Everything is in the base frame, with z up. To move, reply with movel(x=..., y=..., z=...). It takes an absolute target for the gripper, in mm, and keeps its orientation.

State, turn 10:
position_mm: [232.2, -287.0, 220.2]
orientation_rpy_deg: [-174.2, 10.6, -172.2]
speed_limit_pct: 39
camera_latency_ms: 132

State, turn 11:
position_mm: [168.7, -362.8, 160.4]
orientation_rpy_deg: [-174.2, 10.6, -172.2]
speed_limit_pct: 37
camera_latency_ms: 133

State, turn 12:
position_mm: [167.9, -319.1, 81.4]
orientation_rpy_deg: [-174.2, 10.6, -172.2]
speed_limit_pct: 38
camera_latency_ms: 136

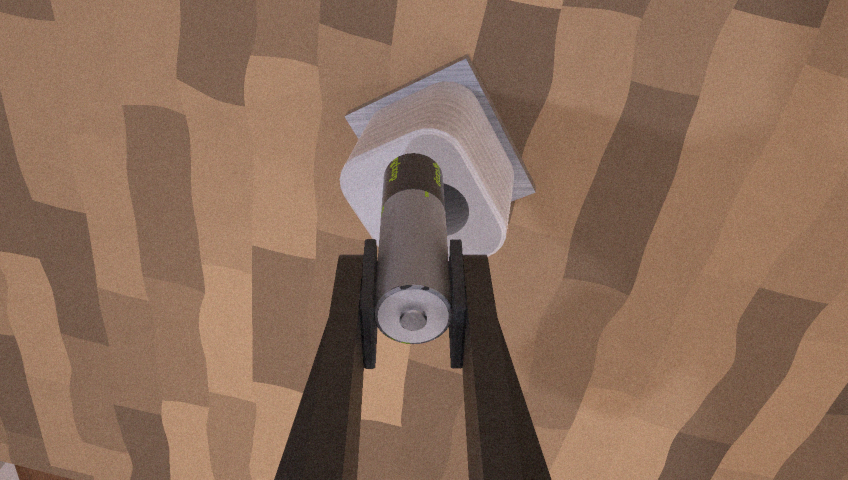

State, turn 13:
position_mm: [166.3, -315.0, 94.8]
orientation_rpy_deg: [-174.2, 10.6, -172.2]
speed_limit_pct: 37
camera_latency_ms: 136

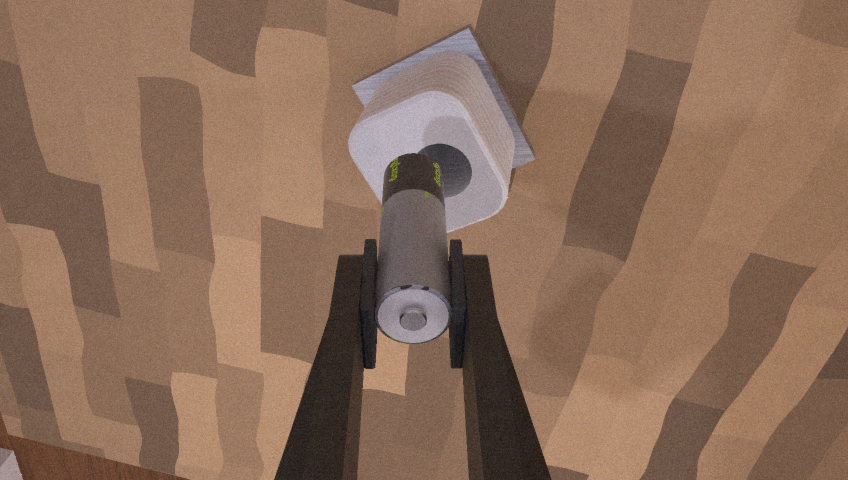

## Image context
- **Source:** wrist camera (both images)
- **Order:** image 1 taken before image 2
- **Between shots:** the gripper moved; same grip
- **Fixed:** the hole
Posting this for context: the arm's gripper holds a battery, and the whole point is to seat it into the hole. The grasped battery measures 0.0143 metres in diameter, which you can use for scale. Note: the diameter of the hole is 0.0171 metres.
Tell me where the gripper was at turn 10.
[232.2, -287.0, 220.2]
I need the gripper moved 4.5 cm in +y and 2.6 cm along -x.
movel(x=140.3, y=-270.0, z=94.8)
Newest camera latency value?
136 ms
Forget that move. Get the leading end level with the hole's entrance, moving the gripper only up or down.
movel(x=166.3, y=-315.0, z=69.7)
